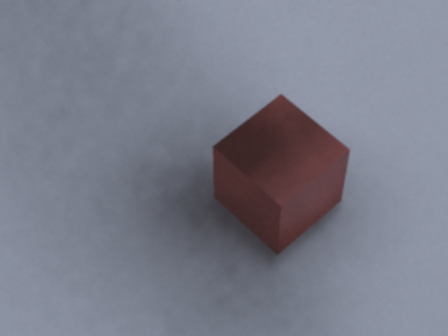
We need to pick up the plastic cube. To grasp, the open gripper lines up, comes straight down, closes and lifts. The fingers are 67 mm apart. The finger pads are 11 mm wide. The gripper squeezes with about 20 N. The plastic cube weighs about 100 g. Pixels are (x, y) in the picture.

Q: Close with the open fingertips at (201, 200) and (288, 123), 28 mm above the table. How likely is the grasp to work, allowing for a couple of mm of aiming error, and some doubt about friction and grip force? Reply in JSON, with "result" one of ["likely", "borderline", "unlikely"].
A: {"result": "borderline"}
